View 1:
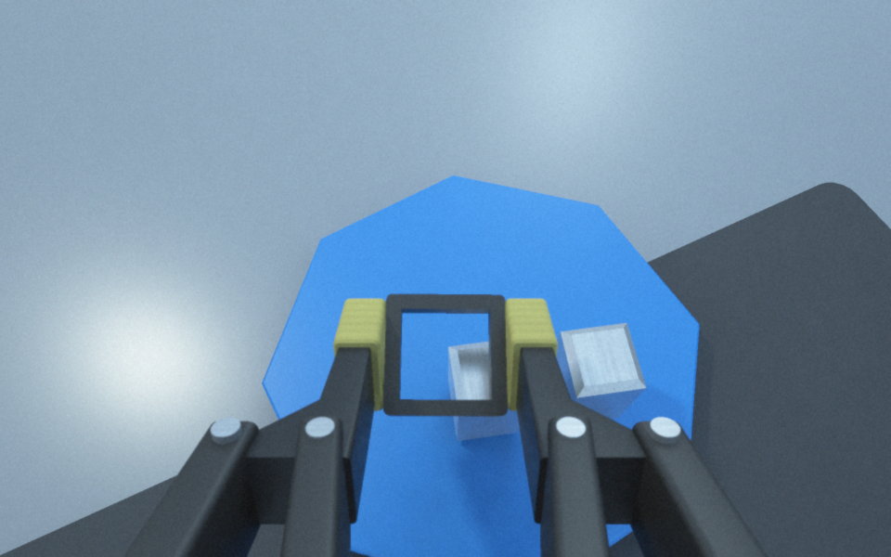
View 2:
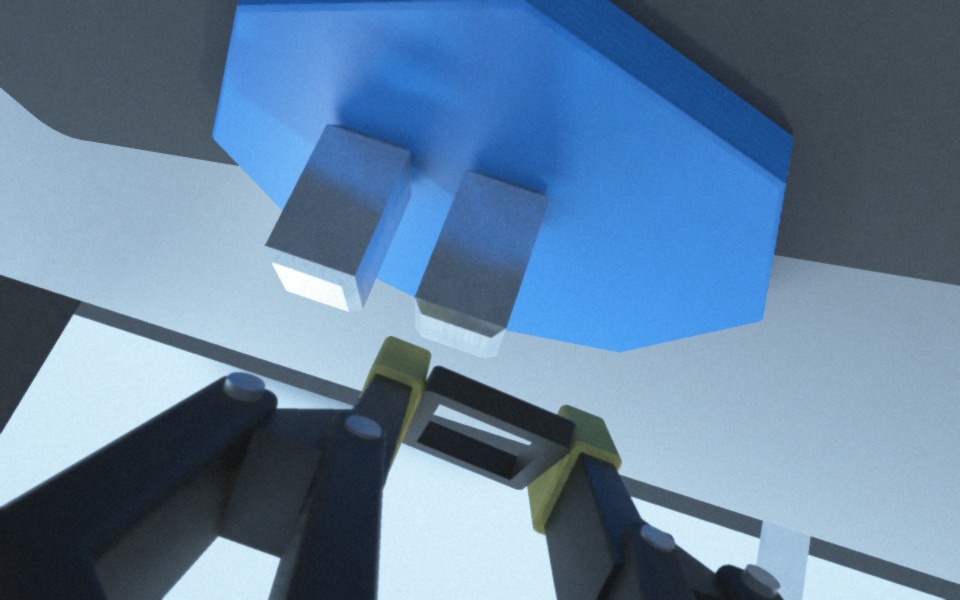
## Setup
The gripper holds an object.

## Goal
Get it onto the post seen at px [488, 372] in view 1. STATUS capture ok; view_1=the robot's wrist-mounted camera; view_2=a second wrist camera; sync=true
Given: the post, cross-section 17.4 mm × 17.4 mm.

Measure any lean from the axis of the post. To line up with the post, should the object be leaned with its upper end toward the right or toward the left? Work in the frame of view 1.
Its upper end should be leaned toward the left.
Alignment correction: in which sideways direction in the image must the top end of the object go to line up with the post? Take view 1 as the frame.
Left
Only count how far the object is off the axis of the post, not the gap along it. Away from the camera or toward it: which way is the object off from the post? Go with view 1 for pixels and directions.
toward
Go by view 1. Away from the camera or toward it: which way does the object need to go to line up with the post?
away
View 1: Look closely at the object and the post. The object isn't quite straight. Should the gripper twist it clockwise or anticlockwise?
anticlockwise
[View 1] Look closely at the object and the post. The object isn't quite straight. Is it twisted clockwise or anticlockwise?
clockwise
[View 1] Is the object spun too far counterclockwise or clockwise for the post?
Clockwise
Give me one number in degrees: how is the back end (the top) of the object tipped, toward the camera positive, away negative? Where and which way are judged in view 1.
+13°
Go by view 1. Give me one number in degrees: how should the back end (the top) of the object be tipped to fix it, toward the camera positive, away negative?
-13°
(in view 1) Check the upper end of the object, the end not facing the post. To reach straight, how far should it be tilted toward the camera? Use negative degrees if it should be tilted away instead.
-13°
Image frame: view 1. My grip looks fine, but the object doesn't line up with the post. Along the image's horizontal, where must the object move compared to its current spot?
To the right of it.
